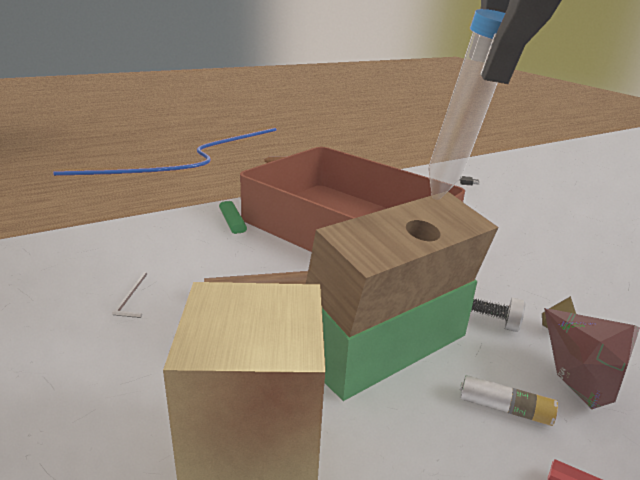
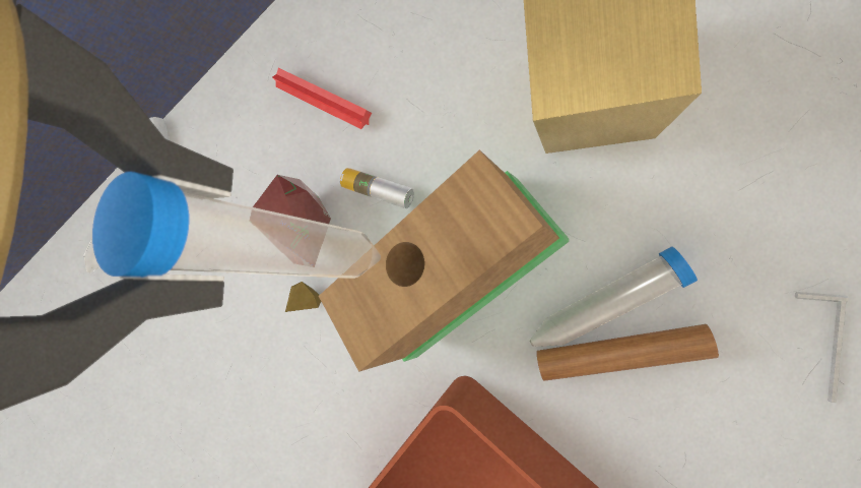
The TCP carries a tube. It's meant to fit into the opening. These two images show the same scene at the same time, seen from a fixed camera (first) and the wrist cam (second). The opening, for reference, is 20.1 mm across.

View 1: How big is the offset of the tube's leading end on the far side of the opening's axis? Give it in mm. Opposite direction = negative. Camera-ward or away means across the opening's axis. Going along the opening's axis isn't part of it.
-1.4

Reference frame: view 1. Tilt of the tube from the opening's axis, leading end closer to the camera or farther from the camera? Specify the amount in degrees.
0°

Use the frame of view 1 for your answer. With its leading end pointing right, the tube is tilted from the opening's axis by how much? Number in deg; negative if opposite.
0
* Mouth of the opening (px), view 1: [423, 230]
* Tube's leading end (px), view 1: [435, 197]
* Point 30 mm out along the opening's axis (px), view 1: [438, 185]
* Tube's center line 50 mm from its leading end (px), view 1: [467, 109]
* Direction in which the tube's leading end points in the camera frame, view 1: [-0.16, 0.79, 0.60]
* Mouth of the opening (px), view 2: [404, 264]
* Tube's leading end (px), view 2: [376, 257]
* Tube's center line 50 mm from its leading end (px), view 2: [281, 244]
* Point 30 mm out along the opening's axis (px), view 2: [366, 260]
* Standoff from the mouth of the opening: 23.1 mm
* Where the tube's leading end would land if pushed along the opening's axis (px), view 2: [404, 260]
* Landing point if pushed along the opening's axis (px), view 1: [423, 232]
